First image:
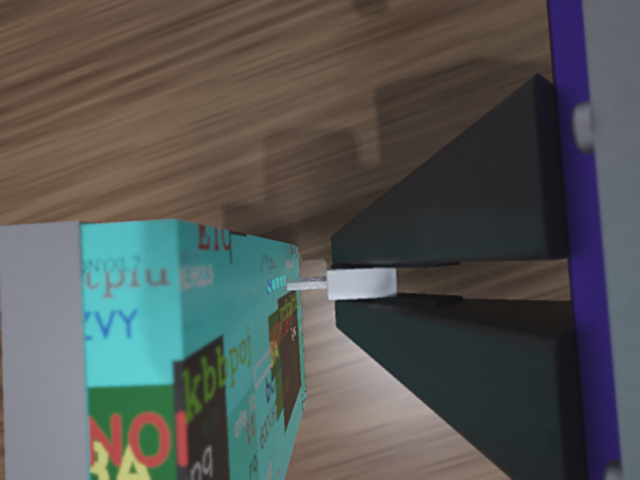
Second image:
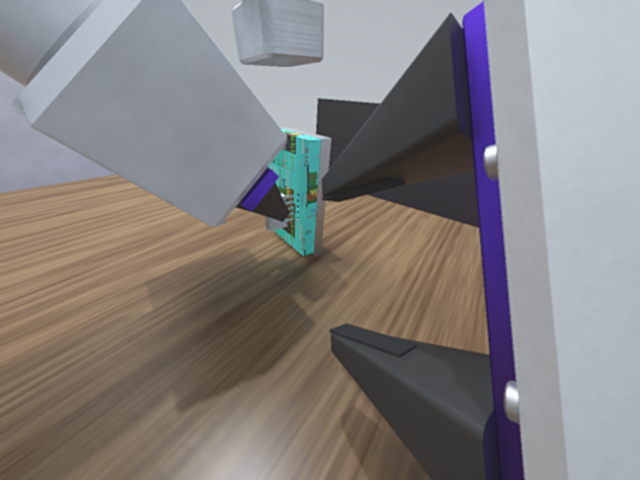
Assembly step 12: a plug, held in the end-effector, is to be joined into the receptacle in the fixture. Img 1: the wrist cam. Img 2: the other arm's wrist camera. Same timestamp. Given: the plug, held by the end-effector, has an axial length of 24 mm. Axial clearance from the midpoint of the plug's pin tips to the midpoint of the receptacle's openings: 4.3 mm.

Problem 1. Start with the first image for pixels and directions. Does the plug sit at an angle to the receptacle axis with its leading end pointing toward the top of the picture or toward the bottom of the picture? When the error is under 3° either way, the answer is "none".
none
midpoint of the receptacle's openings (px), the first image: [277, 283]
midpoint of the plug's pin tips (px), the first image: [294, 283]
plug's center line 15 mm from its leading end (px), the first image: [353, 279]
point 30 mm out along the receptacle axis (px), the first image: [396, 277]
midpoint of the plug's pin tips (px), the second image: [293, 207]
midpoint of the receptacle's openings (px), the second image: [297, 207]
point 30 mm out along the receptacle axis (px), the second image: [264, 215]
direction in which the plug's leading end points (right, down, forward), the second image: [0.78, -0.29, 0.56]
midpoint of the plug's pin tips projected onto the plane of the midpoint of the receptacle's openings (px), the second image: [297, 206]
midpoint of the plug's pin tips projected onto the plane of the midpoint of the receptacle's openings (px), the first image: [277, 283]
